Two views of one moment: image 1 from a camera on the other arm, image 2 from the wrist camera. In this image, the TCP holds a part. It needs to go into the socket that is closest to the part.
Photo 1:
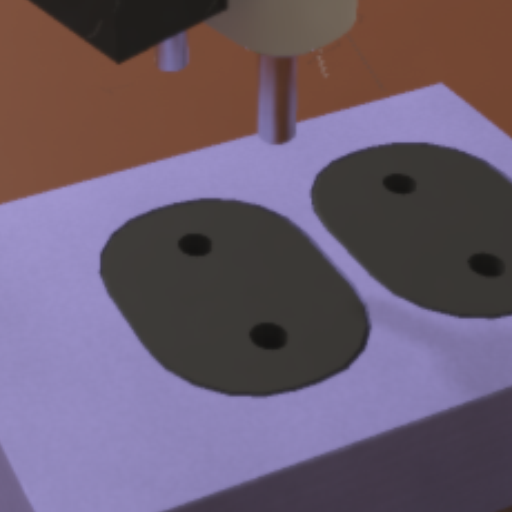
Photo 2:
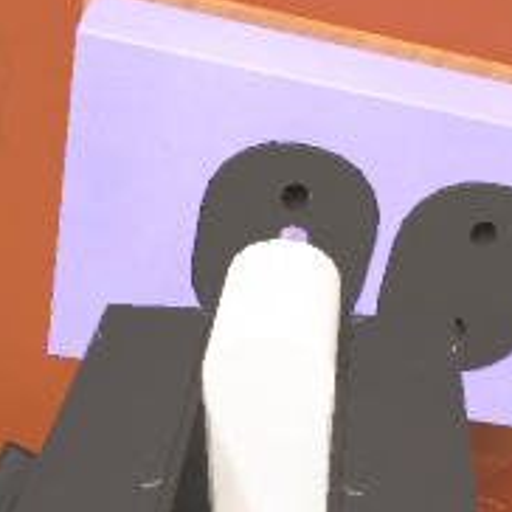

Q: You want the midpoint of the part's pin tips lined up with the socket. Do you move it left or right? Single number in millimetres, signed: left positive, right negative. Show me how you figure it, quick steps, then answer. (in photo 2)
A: Leading end at (293,299), socket at (284,249)
Gap along the axis ≈ 26.9 mm
Pushed straight in, it lands at (288,222)
Its miss has a component of 5.5 px right
Scale that way ≈ 5.97 px/mm
Offset = 5.5 / 5.97 = 0.9 mm
=> 0.9

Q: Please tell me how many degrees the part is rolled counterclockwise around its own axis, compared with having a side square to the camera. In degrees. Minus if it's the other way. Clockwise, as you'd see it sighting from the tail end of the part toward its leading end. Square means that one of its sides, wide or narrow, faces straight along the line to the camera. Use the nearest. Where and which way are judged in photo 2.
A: 7

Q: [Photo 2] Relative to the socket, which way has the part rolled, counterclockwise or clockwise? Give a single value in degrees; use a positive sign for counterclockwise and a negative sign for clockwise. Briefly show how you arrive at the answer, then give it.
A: Across its leading end, its midline runs from (279,298) to (307,300)
Matched to the socket, that would run from (279,296) to (307,302)
So it's rolled about 12° counterclockwise
=> 12

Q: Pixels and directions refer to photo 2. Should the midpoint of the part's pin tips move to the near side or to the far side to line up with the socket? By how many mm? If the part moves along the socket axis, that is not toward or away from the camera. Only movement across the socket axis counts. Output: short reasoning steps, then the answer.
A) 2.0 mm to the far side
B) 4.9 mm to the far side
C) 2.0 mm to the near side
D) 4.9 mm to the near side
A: Photo 2: leading end at (293,299), socket at (284,249)
Photo 1: leading end at (221,98), socket at (230,288)
Let g be the gap along the axis, d the offset away from photo 2's camera, and s the offset to the right in photo 2
s ≈ 0.9 mm
In photo 2 it looks 7.2 mm out along the axis: 0.43 g + 0.9 d - 0.01 s = 7.2
In photo 1 it looks 22.6 mm out along the axis: 0.74 g - 0.45 d + 0.5 s = 22.6
Solving: g = 27.0 mm, d = -4.9 mm
=> B
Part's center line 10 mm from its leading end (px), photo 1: (220,30)
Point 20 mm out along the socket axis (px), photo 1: (241,165)
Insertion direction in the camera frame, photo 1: [0.04, 0.81, 0.58]
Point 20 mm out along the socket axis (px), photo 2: (287,306)
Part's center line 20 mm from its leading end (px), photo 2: (282,373)
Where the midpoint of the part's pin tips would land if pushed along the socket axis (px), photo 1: (209,265)
